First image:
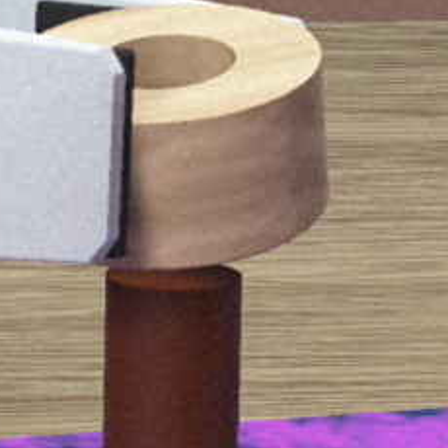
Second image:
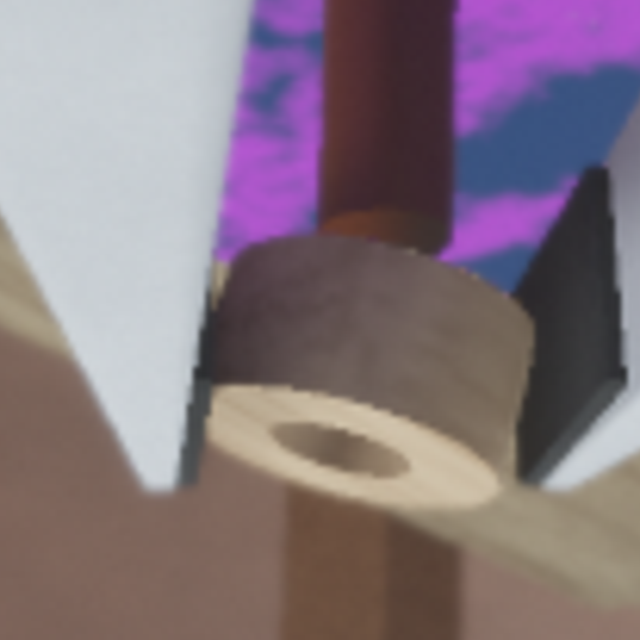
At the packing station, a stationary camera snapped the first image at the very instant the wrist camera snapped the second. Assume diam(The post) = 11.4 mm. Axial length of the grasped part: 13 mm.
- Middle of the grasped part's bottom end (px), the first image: [174, 205]
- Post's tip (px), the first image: [174, 274]
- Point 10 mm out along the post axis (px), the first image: [176, 155]
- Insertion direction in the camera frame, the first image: [-0.02, 0.99, 0.16]
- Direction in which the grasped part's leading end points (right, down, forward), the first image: [0.07, 0.93, 0.36]
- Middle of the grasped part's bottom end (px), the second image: [380, 304]
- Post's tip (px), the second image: [384, 238]
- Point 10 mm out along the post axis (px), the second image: [381, 352]
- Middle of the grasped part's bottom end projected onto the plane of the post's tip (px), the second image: [382, 238]
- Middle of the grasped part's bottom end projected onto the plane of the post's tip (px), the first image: [172, 274]
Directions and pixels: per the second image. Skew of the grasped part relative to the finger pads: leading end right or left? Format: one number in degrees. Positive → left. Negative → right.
-17
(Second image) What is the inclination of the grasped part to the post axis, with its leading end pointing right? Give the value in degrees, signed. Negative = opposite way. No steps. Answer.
13
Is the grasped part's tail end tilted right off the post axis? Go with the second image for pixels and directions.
No
